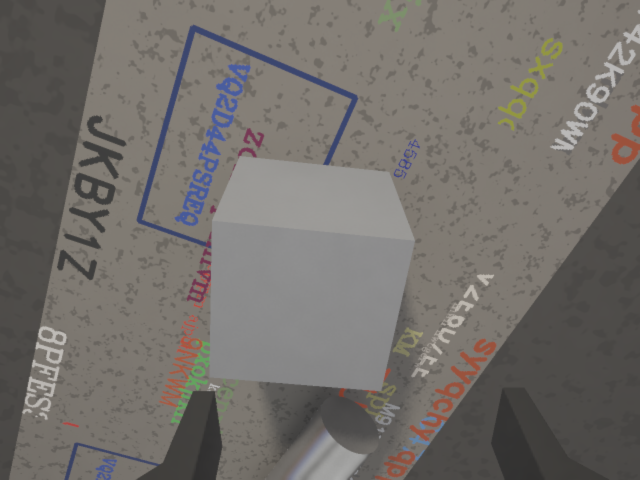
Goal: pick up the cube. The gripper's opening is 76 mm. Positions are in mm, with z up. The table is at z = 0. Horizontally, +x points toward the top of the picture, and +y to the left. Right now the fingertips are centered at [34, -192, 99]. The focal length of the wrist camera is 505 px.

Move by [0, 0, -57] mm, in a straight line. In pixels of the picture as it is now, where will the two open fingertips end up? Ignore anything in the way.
[244, 301] and [448, 299]

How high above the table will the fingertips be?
42 mm

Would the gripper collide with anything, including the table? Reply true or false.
true

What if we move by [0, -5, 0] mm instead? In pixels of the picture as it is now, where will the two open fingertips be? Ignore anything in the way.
[237, 420] and [514, 416]
